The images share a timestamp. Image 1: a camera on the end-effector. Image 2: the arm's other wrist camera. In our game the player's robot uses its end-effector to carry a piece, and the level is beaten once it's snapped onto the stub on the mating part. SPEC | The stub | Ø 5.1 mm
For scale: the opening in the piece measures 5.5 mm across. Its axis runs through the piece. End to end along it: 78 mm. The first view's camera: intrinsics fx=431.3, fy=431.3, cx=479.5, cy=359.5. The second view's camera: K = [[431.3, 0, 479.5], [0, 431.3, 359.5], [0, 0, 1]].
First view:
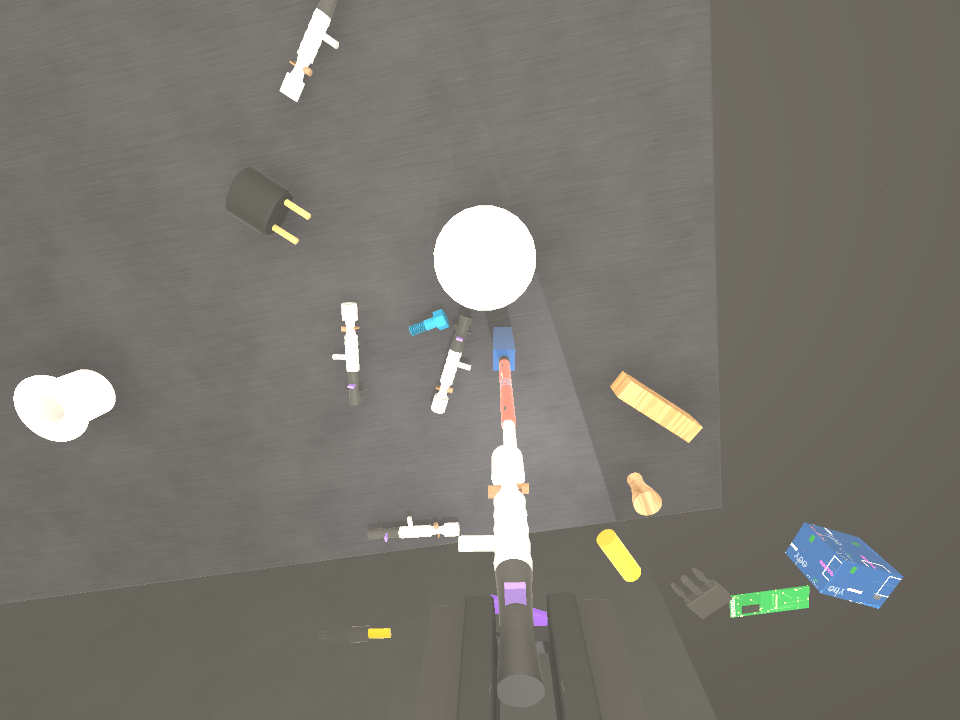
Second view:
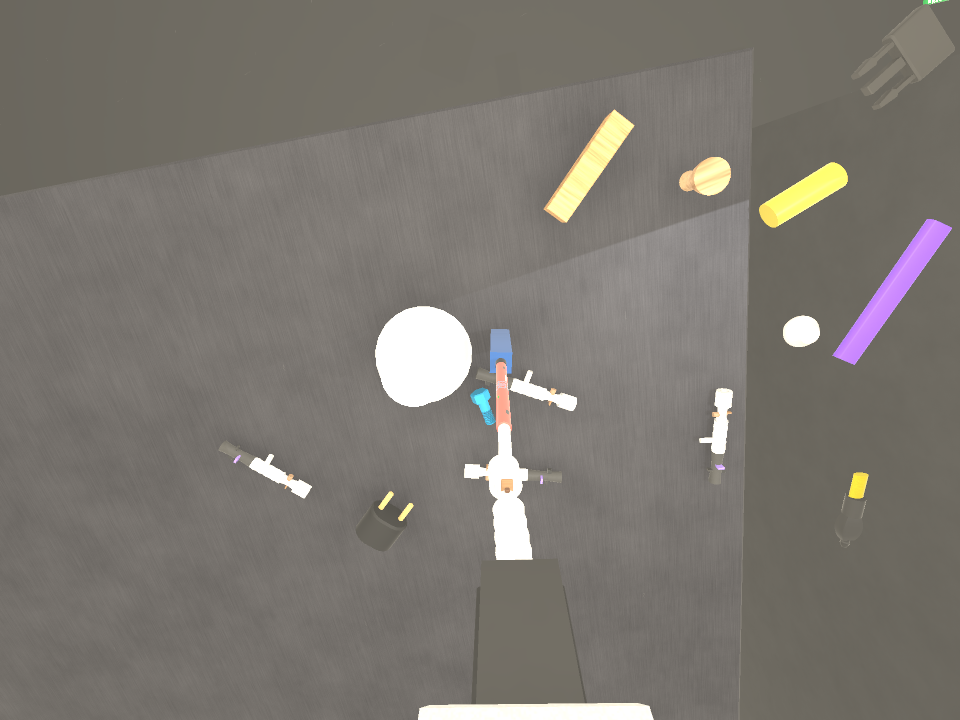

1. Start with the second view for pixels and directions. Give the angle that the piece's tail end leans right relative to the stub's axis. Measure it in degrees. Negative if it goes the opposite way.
+3
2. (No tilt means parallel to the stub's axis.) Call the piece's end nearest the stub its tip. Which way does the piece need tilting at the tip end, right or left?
Right
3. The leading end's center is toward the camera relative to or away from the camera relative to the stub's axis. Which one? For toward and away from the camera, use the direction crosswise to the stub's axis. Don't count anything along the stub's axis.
Away
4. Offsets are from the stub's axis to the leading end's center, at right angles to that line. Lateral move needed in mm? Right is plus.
0.9 mm
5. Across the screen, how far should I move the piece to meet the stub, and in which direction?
0.9 mm to the right
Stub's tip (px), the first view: (510, 449)
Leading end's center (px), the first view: (507, 457)
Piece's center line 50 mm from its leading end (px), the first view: (513, 569)
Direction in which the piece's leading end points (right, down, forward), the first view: [0.03, -0.35, 0.94]
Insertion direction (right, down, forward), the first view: [0.03, -0.31, 0.95]
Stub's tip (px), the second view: (505, 453)
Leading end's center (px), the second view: (503, 467)
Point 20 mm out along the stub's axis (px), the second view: (506, 484)
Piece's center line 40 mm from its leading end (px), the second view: (512, 546)
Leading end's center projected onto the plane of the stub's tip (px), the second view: (503, 456)
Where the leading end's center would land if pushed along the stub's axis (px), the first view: (506, 447)
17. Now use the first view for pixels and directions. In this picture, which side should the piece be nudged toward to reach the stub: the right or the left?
It should be nudged toward the right.
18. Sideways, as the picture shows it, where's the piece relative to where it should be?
Too far left
